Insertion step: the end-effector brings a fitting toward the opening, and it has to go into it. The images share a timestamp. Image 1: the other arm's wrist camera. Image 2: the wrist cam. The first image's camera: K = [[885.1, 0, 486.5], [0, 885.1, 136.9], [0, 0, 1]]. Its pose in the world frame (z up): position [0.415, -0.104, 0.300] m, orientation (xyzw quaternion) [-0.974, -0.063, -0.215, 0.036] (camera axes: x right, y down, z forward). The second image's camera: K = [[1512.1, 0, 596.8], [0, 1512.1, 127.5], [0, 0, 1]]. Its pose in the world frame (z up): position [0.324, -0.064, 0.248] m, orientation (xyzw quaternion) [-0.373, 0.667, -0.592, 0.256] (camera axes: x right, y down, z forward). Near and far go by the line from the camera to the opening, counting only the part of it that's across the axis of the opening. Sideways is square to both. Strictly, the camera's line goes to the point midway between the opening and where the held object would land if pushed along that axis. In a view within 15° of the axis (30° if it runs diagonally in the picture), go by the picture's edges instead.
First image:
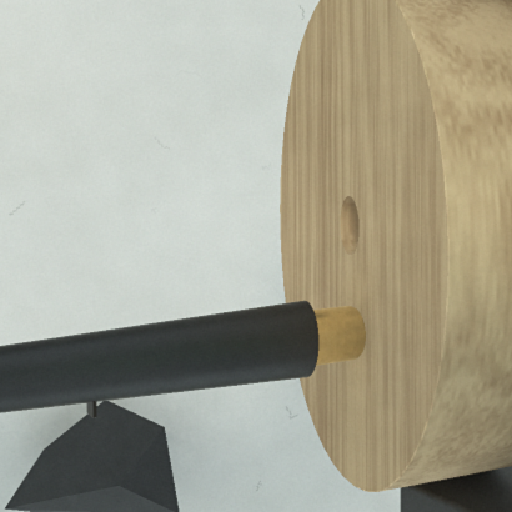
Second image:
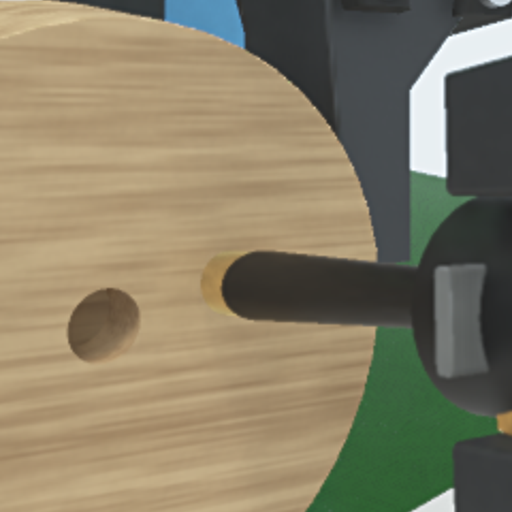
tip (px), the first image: [353, 332]
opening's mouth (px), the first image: [349, 225]
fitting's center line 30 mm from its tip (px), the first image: [40, 374]
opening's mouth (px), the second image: [104, 326]
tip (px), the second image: [228, 282]
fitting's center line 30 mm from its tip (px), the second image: [441, 299]
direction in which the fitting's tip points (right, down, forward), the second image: [-0.69, 0.03, 0.72]
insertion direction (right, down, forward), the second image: [-0.70, -0.15, 0.70]
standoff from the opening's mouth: 0.6 mm
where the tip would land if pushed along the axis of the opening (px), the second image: [224, 281]
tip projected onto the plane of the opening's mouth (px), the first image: [358, 331]
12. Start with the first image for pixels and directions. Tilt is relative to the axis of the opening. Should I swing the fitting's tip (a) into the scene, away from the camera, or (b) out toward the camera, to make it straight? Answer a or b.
b
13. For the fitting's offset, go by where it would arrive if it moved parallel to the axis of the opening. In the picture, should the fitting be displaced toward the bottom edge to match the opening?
No
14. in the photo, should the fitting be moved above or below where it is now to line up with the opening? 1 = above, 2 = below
1
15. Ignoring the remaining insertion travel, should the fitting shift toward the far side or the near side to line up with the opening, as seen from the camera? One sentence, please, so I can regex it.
It should shift toward the far side.
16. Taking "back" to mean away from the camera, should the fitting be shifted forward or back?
back
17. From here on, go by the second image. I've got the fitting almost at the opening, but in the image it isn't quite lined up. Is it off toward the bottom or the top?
top
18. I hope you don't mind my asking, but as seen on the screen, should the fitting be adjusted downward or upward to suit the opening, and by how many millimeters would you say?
Downward, 7.6 mm
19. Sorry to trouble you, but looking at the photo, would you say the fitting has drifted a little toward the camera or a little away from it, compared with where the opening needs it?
away
